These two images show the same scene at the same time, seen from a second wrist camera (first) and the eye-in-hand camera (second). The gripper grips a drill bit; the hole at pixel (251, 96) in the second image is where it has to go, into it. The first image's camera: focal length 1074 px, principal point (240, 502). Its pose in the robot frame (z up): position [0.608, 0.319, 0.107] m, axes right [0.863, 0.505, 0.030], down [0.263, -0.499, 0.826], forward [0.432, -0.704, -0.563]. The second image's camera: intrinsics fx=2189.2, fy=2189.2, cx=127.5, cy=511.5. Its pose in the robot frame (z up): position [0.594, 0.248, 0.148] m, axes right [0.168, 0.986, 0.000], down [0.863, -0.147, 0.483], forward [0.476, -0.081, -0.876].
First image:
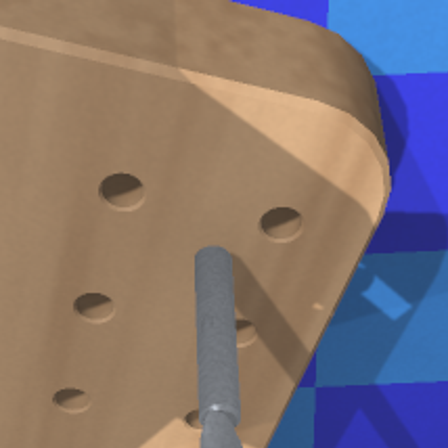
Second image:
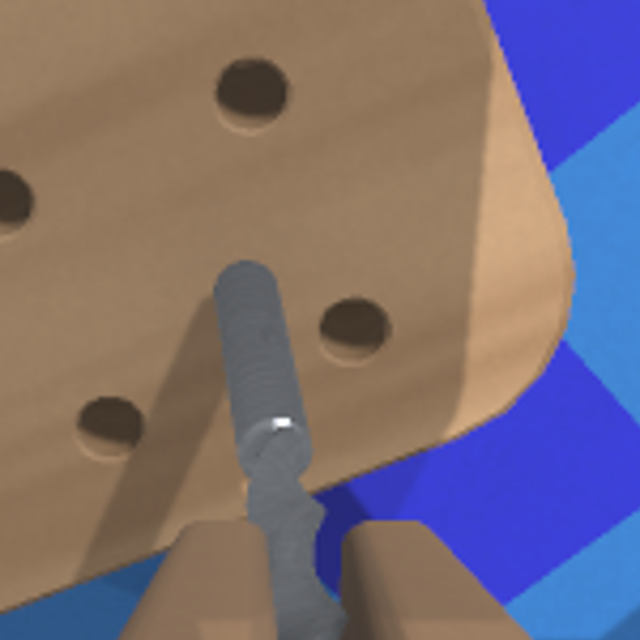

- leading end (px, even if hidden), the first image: (212, 257)
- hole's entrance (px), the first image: (122, 192)
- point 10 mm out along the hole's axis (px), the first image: (119, 258)
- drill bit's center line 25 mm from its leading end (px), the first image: (220, 430)
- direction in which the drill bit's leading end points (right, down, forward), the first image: [-0.05, -0.81, 0.58]
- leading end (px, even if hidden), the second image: (245, 288)
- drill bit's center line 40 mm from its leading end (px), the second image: (302, 607)
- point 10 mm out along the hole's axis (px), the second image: (259, 150)
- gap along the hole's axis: 1.5 mm
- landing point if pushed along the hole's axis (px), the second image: (244, 279)
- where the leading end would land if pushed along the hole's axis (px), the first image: (212, 248)
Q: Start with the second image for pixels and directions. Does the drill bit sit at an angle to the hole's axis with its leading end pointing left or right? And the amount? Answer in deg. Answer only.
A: left, 1.4°
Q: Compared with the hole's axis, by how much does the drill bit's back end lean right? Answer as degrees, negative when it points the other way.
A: +1.4
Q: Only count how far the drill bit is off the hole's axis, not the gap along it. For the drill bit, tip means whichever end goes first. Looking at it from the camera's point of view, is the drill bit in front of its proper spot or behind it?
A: behind
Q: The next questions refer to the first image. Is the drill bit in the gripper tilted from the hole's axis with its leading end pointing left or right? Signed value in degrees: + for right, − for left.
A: -0.8
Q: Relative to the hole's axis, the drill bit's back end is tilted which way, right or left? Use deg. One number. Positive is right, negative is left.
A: +0.8
